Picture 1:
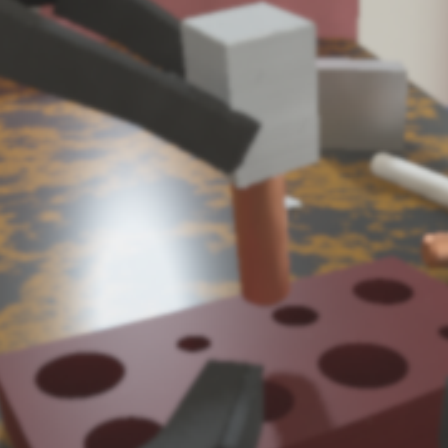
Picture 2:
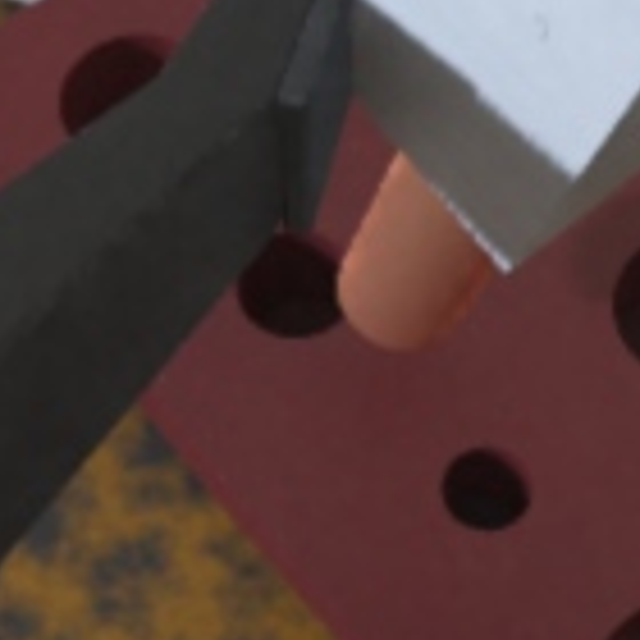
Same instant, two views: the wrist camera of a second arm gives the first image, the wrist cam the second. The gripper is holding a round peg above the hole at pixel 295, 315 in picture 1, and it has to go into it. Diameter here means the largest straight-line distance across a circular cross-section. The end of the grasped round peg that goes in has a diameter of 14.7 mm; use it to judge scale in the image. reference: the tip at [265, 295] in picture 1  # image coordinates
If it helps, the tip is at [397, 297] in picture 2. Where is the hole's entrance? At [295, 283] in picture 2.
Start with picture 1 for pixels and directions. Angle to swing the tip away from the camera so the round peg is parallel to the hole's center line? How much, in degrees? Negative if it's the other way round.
-13
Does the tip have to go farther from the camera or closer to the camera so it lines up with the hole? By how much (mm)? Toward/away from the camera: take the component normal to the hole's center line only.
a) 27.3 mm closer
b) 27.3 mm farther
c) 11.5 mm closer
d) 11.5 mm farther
d
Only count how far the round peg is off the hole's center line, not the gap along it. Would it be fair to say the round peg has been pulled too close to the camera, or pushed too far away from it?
pulled
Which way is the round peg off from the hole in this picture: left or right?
left
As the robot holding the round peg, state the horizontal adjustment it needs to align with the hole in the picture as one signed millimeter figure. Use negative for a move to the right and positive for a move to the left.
-9.1 mm
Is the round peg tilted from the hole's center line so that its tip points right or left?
Right
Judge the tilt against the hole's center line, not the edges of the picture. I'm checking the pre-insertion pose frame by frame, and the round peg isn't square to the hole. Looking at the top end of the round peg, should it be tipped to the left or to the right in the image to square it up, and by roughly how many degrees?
To the right, about 3°
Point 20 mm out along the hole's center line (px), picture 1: [296, 257]
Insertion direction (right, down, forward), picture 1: [-0.01, 0.91, 0.41]
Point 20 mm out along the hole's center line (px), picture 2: [285, 212]
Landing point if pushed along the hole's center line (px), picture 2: [397, 337]
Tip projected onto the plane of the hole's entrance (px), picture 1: [265, 332]
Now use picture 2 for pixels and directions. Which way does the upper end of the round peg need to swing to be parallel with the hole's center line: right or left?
Left
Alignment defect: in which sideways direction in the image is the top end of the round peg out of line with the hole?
Right
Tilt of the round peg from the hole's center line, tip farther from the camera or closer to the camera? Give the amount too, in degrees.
Farther, 2°
